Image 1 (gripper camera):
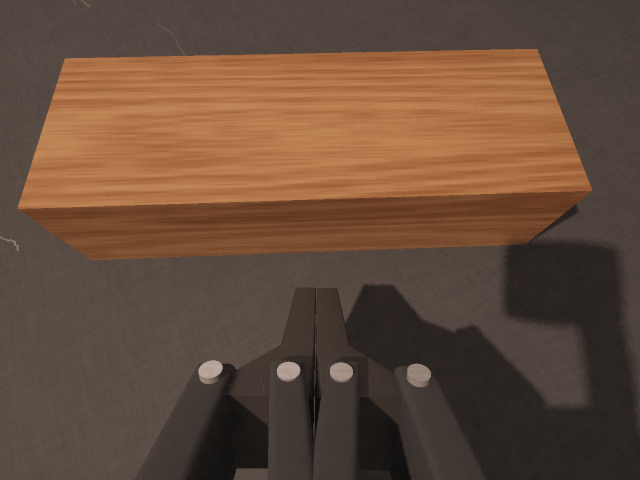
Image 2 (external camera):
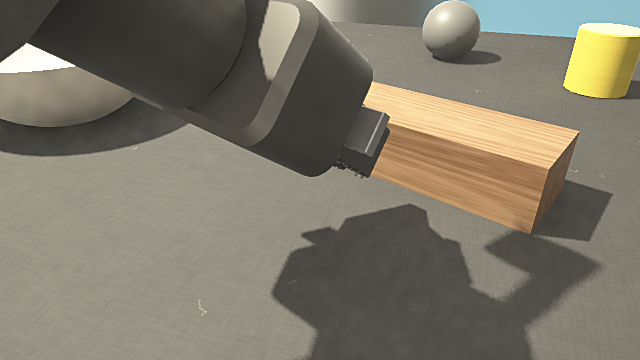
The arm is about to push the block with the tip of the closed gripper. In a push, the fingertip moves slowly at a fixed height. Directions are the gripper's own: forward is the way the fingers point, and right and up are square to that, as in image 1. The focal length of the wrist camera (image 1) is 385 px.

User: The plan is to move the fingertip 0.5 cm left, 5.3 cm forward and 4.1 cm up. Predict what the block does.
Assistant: It slides along with almost no turn.

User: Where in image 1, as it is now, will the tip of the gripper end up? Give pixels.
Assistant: [306, 134]

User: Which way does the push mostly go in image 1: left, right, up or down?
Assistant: up

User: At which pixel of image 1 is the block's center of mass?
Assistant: [308, 156]

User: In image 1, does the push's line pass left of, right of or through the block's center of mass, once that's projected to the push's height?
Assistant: Through it
